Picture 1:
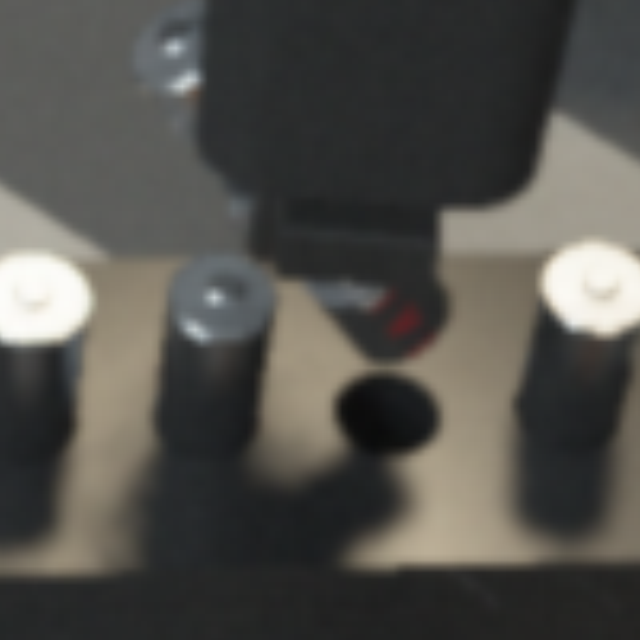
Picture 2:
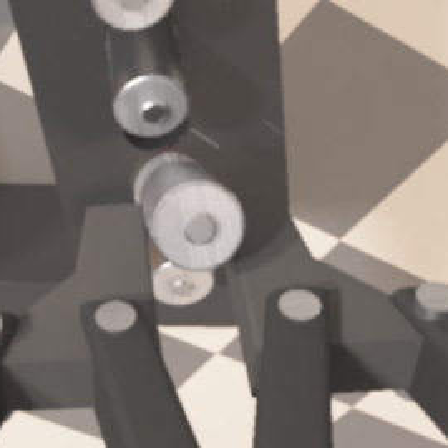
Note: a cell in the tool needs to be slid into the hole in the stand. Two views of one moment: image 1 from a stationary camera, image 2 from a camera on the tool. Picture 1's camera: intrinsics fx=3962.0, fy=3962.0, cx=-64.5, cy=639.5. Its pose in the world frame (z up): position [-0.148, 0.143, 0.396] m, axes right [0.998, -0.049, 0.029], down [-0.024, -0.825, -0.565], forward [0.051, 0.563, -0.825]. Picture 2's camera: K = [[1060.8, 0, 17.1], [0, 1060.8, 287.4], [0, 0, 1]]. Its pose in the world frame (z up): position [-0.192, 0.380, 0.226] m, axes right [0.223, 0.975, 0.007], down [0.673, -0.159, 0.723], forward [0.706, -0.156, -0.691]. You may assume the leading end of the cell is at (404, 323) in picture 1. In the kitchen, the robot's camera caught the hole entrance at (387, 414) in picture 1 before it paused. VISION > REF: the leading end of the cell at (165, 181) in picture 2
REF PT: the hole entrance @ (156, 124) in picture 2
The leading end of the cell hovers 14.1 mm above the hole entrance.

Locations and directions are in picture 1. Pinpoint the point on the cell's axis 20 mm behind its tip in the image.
(306, 200)
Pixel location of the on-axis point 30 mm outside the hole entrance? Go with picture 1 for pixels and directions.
(426, 215)
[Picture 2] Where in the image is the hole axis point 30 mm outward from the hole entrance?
(176, 254)
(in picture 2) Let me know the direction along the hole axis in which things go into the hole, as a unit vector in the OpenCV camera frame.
[-0.01, -0.72, 0.69]
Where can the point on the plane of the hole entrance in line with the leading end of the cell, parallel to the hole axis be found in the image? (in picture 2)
(156, 124)
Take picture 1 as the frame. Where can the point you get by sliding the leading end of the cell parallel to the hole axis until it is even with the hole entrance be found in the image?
(386, 413)
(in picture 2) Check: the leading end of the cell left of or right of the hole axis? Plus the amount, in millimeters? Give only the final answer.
0.1 mm right
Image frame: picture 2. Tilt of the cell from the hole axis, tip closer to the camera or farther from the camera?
farther
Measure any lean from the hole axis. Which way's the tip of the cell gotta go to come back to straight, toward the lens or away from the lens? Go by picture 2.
Toward
